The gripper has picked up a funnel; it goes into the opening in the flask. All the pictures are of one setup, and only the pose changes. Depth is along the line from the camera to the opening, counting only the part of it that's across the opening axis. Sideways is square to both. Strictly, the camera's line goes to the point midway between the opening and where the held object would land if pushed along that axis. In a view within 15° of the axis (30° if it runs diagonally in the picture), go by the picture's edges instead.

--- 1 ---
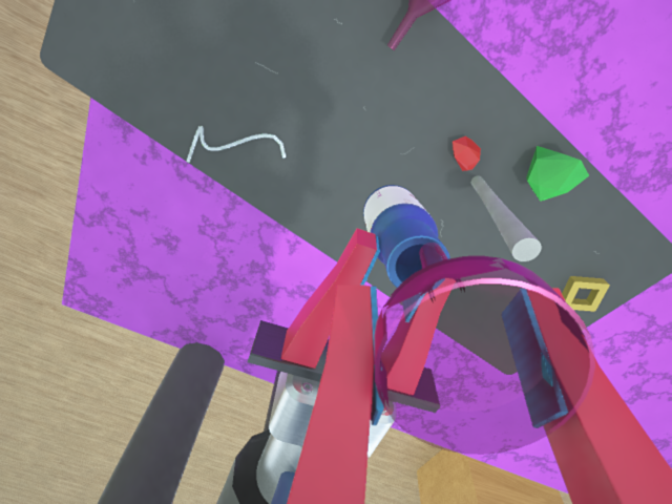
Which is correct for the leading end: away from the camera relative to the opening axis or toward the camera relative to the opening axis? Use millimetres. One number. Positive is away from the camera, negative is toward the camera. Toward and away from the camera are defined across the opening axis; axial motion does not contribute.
-2.6
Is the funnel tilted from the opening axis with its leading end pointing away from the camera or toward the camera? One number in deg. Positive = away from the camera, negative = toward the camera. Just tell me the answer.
3
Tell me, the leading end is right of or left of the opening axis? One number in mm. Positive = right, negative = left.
5.5
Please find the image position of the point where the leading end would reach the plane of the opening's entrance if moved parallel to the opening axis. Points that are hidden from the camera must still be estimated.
(430, 251)
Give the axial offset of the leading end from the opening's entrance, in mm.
0.9

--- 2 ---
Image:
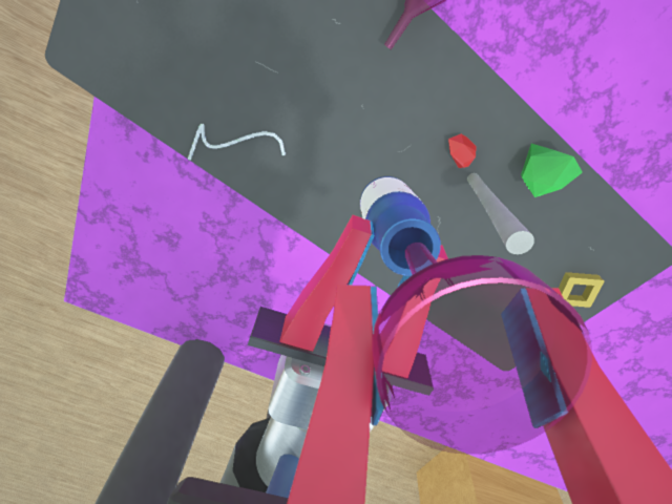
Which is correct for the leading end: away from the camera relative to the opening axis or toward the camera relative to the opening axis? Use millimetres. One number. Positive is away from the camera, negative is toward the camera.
-1.4
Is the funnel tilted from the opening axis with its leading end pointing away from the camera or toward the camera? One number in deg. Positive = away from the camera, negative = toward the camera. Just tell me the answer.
0
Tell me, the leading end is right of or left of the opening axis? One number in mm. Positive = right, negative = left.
0.9
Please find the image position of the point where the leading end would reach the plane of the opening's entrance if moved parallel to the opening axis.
(411, 243)
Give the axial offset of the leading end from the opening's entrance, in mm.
9.0

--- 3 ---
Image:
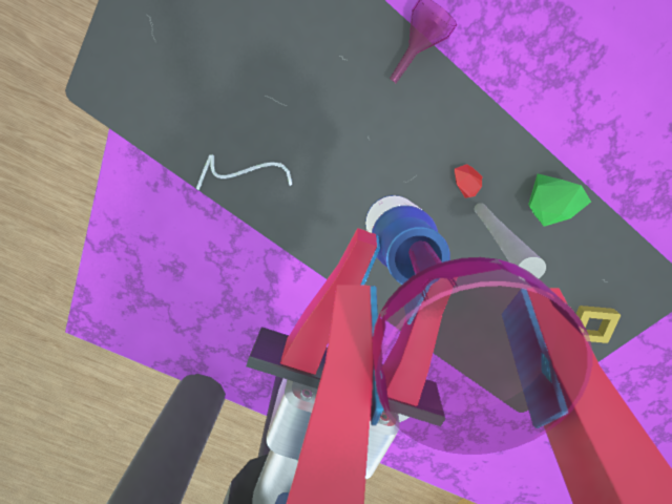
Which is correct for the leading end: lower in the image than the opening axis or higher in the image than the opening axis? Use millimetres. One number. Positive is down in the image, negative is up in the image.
-3.0
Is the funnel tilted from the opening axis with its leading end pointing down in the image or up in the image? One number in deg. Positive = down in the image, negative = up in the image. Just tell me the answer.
-7
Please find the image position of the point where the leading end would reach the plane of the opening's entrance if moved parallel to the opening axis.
(418, 249)
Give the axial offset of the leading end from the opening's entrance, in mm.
2.5
